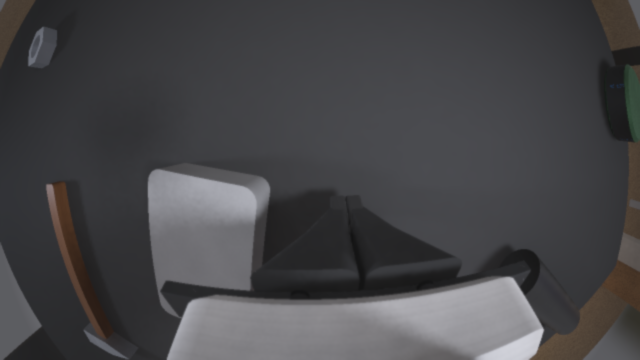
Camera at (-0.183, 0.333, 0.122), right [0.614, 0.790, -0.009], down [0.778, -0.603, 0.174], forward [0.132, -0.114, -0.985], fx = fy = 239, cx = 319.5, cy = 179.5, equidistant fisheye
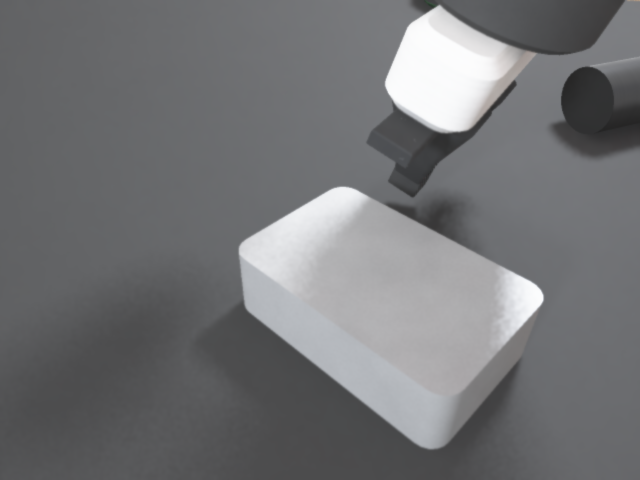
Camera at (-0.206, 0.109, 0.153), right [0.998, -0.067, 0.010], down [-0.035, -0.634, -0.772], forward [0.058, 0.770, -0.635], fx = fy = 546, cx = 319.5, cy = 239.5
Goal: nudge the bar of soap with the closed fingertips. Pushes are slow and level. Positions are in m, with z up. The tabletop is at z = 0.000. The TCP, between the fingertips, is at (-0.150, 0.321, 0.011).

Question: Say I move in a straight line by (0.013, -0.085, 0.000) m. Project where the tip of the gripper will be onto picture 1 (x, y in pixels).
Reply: (243, 303)

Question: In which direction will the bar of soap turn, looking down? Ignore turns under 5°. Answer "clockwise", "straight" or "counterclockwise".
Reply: clockwise
